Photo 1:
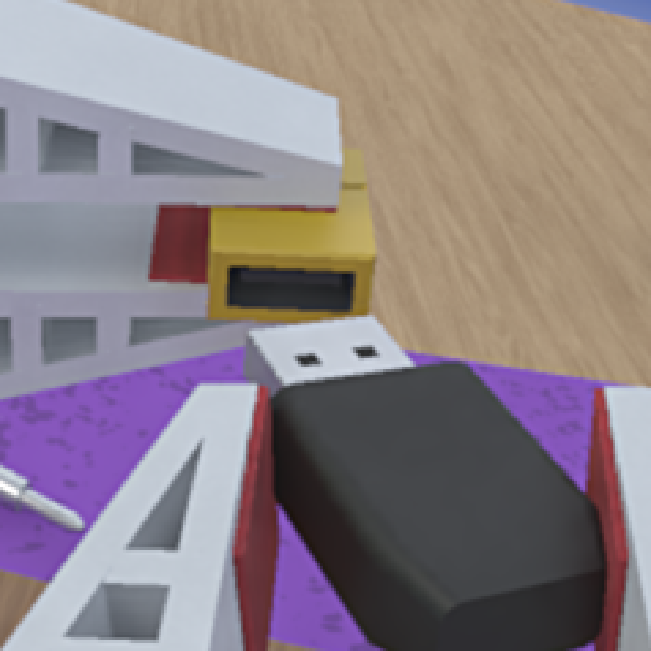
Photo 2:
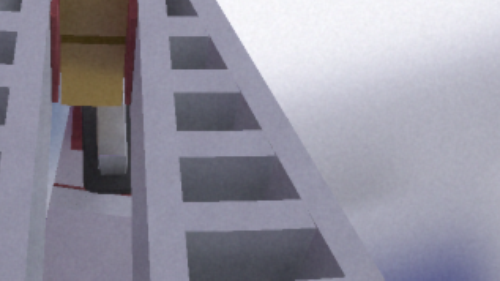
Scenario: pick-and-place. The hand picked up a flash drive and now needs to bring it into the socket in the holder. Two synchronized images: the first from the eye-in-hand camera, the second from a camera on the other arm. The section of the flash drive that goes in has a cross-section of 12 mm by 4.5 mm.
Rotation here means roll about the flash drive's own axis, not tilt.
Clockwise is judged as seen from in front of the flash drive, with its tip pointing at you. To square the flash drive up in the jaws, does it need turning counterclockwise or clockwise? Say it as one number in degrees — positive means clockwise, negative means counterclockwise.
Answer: +9
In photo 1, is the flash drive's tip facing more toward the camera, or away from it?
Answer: Away
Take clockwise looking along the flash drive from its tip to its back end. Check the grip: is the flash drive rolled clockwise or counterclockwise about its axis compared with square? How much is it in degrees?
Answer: 9° counterclockwise
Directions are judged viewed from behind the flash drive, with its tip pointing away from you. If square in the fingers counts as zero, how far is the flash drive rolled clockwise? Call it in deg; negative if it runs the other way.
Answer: +9
